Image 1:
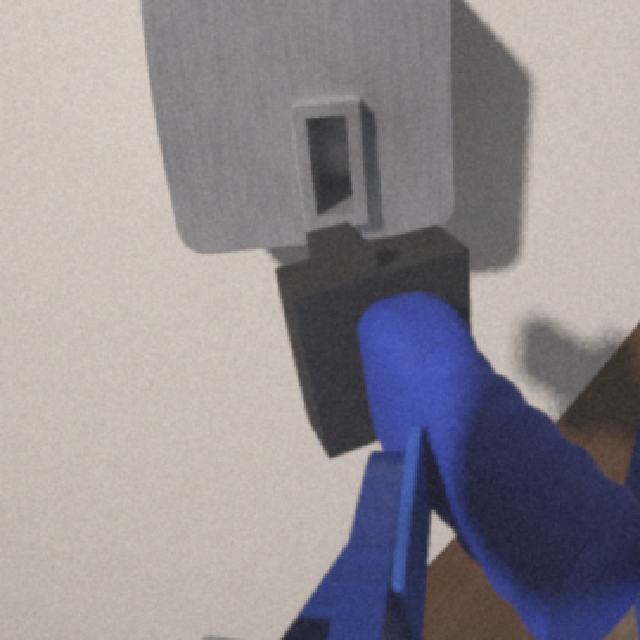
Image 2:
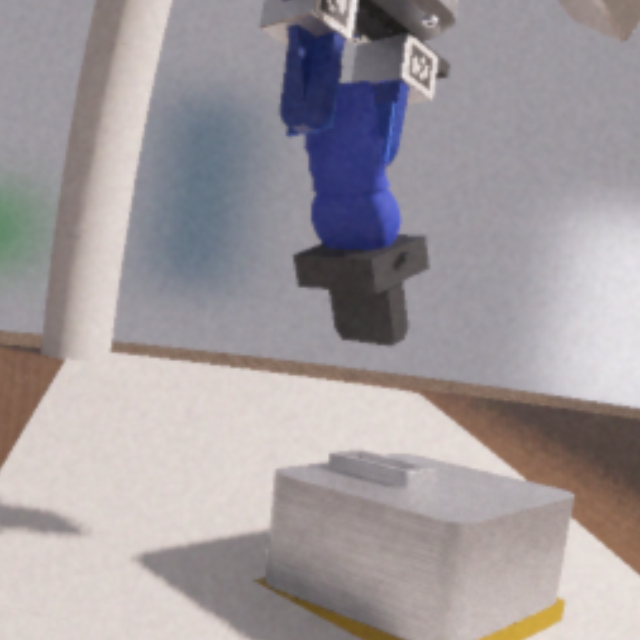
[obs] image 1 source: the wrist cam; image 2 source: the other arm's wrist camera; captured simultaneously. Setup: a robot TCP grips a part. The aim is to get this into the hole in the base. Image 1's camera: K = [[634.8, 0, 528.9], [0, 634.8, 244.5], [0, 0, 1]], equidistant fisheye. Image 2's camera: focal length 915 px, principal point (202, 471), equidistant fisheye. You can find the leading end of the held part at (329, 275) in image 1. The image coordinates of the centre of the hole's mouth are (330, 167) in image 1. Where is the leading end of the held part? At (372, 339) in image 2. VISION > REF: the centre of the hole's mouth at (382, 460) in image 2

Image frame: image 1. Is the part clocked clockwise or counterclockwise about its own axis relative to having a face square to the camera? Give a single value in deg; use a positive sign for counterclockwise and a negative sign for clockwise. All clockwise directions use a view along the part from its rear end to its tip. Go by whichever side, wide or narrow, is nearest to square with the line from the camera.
-25

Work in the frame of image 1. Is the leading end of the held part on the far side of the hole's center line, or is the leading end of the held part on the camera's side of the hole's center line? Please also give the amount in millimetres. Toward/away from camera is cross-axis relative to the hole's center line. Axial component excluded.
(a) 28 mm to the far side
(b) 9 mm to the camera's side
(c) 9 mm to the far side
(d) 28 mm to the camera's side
c

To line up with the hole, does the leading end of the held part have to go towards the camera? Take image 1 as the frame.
yes

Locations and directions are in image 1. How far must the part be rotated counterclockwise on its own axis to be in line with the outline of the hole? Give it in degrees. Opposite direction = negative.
0
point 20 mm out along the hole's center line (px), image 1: (327, 198)
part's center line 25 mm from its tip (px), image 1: (379, 339)
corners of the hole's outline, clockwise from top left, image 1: (305, 118), (345, 114), (354, 213), (316, 216)
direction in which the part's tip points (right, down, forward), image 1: [-0.57, -0.38, 0.72]
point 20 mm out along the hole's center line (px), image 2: (388, 397)
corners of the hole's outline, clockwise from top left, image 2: (342, 453), (361, 451), (423, 466), (405, 469)
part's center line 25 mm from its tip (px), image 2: (362, 264)
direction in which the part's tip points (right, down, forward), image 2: [0.19, 0.88, 0.42]
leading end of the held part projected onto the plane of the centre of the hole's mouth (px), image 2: (361, 454)
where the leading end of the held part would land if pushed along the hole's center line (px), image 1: (332, 200)
